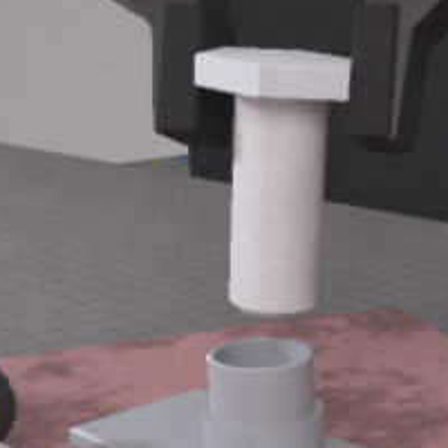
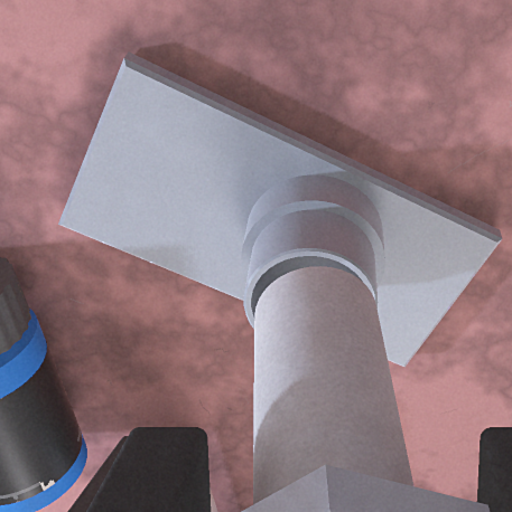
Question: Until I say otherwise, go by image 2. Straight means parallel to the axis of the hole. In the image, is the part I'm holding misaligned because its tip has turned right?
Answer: No
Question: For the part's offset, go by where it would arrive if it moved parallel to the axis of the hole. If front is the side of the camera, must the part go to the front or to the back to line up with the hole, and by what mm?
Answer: To the back, 6.3 mm.
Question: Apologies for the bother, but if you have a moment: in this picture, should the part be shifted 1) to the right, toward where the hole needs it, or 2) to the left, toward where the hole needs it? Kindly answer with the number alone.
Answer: 2
